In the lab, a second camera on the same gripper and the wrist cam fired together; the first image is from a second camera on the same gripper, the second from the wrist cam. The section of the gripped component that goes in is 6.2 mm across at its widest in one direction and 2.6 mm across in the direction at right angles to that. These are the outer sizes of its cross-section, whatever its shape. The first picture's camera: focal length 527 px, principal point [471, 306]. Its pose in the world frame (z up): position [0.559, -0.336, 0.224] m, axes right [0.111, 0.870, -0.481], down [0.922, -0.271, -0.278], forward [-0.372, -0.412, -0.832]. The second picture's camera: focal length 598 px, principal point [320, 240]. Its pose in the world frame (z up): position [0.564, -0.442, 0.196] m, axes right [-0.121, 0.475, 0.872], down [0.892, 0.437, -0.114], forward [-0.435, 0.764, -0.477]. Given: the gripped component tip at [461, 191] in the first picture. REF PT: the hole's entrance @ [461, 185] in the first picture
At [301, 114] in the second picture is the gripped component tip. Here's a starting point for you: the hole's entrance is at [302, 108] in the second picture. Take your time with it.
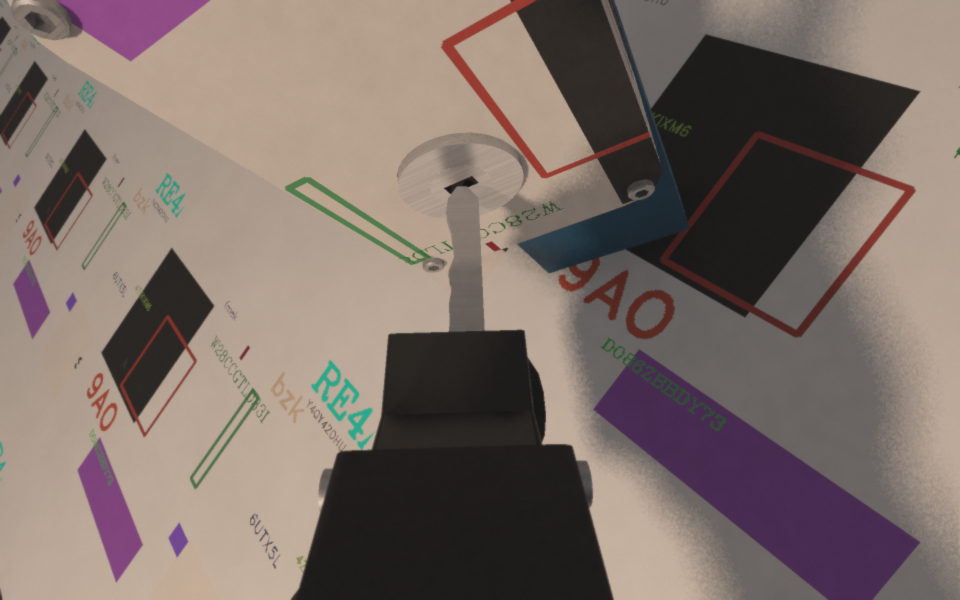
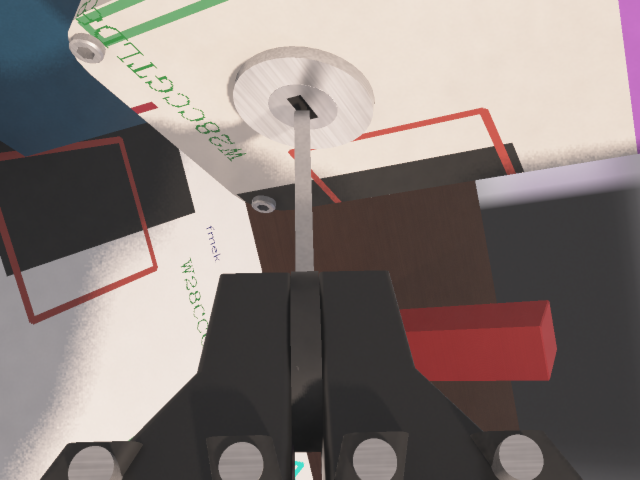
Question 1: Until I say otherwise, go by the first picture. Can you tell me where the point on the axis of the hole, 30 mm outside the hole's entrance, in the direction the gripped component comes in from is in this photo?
[479, 329]
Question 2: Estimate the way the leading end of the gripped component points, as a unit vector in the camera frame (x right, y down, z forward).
[-0.03, -0.86, 0.51]
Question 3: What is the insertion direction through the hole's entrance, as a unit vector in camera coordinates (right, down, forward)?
[-0.11, -0.92, 0.37]
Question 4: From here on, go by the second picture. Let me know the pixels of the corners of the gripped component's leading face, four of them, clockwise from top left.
[294, 110], [309, 110], [309, 117], [294, 118]
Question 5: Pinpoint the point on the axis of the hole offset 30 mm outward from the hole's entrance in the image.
[276, 264]
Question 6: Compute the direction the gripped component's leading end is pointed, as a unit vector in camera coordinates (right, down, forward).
[-0.03, -0.86, 0.51]
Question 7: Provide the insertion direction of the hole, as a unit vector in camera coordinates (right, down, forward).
[0.12, -0.89, 0.43]
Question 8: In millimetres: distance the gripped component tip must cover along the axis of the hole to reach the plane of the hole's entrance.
1.4 mm
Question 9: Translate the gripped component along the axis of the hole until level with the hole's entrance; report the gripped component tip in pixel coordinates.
[302, 108]
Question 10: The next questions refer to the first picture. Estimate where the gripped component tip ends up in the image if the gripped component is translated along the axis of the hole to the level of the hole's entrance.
[461, 185]
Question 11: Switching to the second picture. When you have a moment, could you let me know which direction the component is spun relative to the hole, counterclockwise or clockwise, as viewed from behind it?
Clockwise
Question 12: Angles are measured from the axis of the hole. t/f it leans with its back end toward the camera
true
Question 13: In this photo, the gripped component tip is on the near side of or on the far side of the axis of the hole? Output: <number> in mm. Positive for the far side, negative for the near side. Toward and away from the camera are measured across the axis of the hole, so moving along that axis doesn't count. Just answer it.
0.0
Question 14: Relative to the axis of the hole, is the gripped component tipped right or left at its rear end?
Right
